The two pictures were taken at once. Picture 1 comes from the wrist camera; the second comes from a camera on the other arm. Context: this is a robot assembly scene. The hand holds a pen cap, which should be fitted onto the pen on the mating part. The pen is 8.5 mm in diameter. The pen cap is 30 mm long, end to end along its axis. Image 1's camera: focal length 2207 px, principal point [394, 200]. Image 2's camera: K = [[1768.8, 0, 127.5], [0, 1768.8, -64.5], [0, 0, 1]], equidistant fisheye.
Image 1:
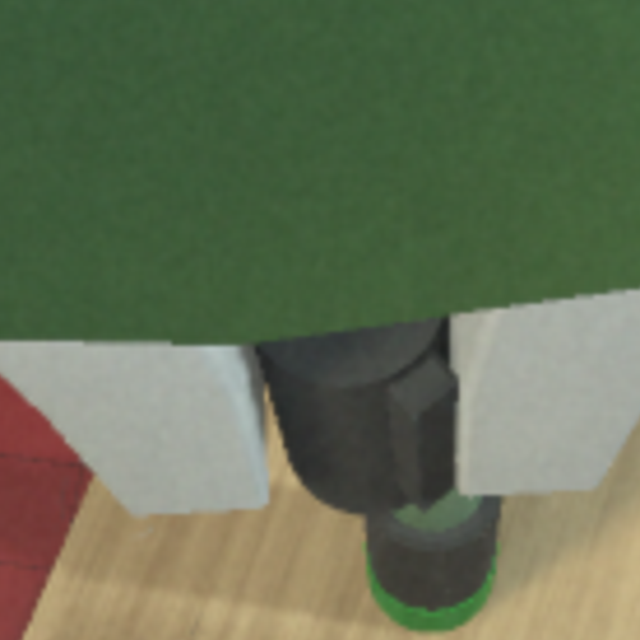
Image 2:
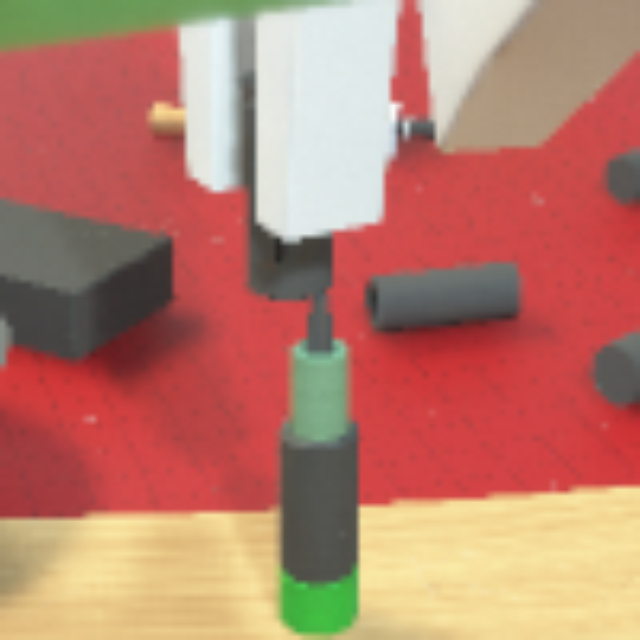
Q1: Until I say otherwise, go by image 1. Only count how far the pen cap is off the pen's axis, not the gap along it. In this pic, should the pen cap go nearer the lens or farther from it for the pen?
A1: Farther

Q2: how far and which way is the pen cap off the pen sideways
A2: 4.6 mm left

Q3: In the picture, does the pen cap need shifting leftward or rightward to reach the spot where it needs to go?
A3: It needs shifting rightward.

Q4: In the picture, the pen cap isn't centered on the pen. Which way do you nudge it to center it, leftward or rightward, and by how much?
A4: Rightward, 4.6 mm
